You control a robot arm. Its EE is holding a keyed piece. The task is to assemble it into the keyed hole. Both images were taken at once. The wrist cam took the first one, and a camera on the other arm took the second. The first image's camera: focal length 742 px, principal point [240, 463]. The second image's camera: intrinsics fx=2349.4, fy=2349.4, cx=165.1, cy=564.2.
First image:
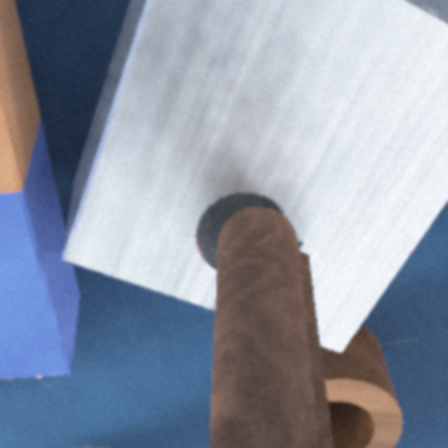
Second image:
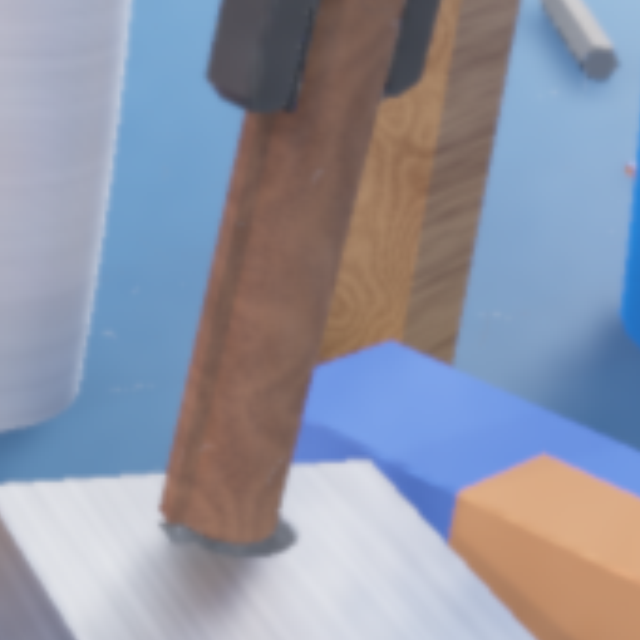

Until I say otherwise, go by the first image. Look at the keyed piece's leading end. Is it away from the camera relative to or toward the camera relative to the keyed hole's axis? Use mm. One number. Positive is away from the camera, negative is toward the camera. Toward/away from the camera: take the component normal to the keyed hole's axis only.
1

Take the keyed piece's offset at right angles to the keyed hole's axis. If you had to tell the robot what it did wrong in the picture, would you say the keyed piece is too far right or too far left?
I'd say it's too far right.

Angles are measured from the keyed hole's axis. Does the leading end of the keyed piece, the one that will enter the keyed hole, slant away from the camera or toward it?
away

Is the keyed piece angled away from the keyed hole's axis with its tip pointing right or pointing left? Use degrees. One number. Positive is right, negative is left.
4

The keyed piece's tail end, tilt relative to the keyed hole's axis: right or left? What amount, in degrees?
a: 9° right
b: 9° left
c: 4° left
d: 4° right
c

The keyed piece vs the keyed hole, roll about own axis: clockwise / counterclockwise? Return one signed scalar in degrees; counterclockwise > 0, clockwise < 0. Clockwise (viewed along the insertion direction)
2

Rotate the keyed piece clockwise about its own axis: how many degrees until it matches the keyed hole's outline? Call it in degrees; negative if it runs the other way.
2
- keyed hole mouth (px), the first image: [243, 236]
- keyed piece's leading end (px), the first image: [257, 242]
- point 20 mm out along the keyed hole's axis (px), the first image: [254, 316]
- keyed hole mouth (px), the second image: [237, 527]
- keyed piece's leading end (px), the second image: [224, 521]
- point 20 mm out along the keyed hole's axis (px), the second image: [260, 369]
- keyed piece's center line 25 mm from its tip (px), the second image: [270, 321]
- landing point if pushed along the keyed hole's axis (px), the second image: [222, 530]
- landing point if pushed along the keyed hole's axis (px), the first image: [256, 237]
